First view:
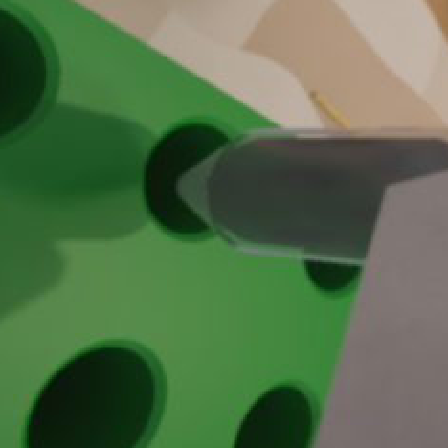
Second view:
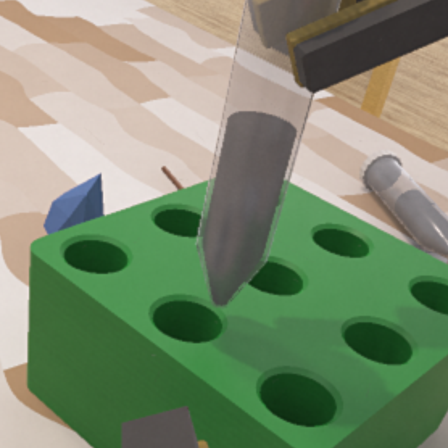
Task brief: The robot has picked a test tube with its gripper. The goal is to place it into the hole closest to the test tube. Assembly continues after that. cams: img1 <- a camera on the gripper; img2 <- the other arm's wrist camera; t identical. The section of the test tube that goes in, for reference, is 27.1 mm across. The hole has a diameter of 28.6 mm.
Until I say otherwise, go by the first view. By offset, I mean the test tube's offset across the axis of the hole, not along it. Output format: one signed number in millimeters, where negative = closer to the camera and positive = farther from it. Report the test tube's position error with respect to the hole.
-10.6
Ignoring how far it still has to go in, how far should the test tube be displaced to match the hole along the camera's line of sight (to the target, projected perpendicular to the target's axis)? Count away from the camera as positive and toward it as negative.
+10.6 mm
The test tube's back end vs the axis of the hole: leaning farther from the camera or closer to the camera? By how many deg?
0 degrees
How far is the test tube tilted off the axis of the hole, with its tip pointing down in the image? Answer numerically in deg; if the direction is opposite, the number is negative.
0
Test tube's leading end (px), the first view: (189, 186)
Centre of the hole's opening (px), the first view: (200, 178)
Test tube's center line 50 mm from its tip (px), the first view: (348, 194)
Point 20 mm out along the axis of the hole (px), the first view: (254, 180)
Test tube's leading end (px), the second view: (219, 303)
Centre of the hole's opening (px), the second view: (188, 317)
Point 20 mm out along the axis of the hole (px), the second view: (197, 276)
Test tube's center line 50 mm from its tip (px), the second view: (247, 185)
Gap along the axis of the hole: 10.6 mm
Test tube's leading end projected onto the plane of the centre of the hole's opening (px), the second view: (214, 324)
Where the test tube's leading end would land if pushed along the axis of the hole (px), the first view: (161, 185)
